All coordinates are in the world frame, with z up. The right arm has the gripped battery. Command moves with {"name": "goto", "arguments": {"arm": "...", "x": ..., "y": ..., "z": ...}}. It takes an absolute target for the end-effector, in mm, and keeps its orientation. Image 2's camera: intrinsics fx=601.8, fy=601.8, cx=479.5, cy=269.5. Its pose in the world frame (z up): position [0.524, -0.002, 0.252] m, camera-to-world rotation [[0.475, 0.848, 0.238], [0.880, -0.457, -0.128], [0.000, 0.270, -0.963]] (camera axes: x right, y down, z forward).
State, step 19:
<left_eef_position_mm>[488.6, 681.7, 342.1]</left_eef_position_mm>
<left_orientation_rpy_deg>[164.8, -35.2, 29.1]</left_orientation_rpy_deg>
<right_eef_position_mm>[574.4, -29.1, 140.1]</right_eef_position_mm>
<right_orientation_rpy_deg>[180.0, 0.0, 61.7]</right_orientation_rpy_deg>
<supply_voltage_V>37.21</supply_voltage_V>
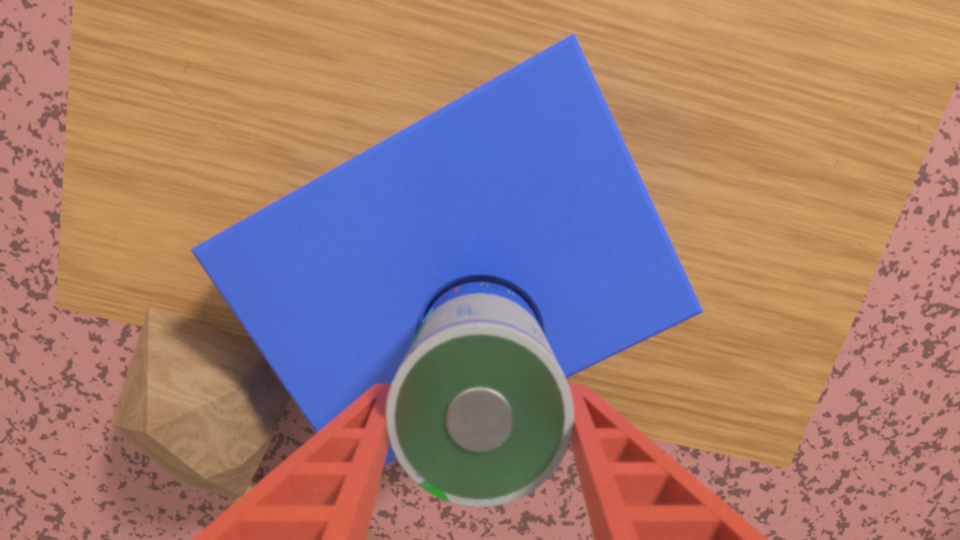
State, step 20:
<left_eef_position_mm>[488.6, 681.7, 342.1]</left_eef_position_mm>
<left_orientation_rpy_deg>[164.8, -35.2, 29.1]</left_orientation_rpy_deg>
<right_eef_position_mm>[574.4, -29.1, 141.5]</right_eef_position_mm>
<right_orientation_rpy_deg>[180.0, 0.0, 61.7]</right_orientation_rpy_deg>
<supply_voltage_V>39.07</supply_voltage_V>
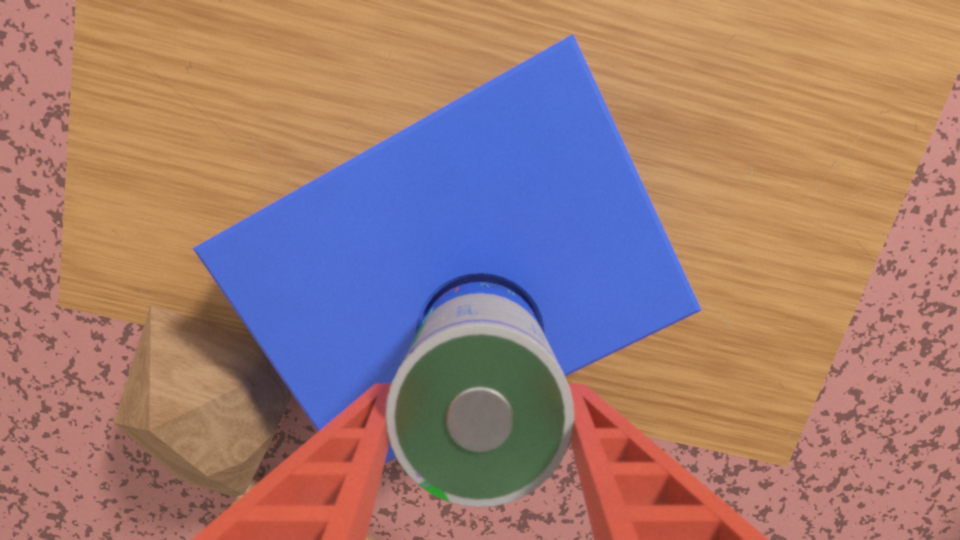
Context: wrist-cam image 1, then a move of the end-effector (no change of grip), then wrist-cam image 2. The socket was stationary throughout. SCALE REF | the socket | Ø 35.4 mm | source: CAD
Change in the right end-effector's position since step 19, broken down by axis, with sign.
[0.0, 0.0, 1.4]
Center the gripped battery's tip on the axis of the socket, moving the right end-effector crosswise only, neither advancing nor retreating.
{"name": "goto", "arguments": {"arm": "right", "x": 576.0, "y": -30.1, "z": 141.5}}
